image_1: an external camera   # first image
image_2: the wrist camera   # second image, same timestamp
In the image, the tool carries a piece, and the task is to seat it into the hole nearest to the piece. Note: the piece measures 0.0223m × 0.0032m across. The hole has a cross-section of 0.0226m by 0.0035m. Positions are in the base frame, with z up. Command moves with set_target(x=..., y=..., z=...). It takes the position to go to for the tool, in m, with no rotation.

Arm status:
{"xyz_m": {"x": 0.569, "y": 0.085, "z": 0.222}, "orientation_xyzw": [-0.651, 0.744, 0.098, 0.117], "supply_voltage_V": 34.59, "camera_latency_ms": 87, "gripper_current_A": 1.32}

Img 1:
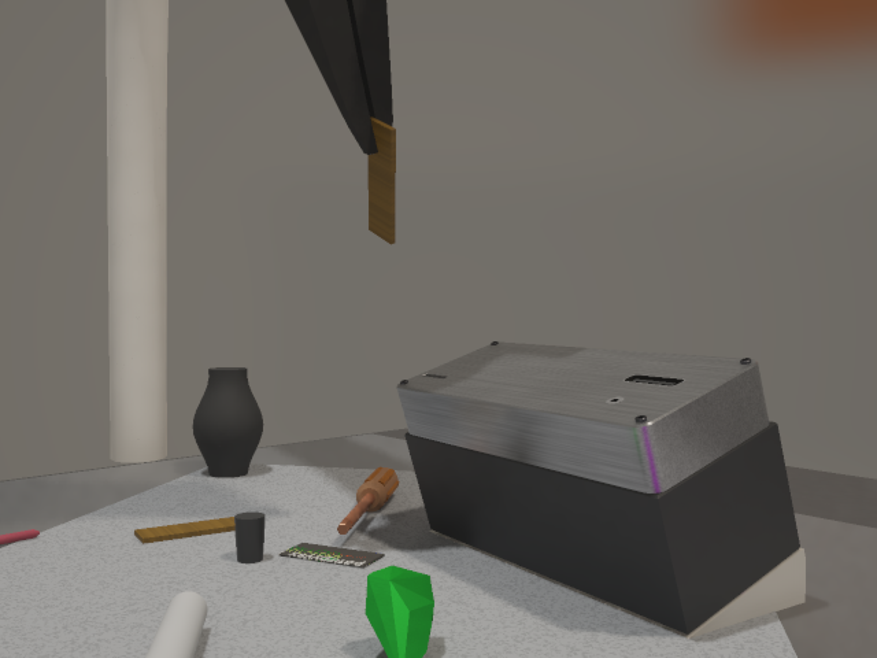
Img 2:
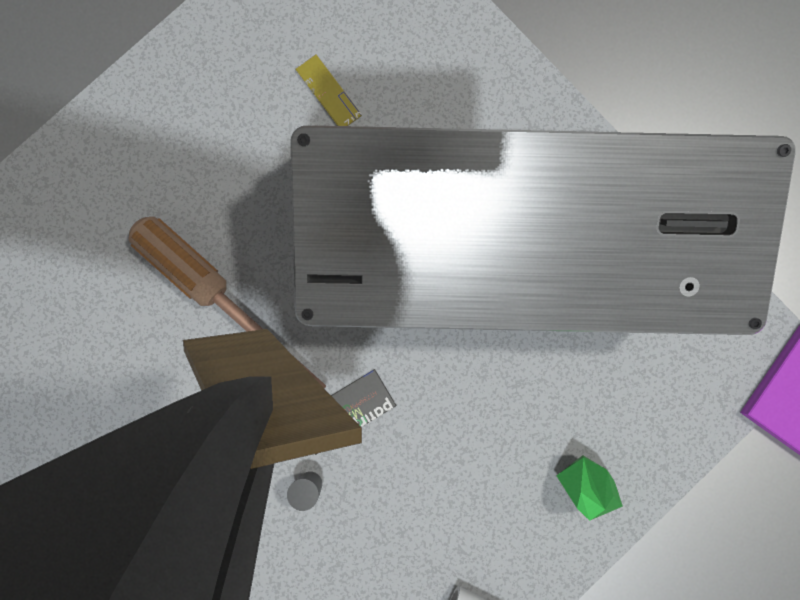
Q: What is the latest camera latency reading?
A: 87 ms
